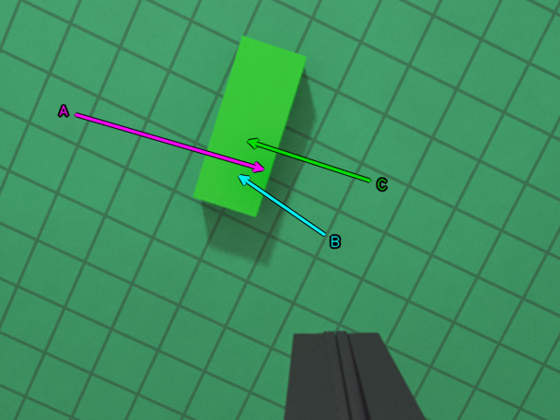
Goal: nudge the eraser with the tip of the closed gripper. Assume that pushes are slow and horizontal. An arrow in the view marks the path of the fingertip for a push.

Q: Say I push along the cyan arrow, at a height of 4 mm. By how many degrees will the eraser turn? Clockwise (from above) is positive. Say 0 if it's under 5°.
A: 32
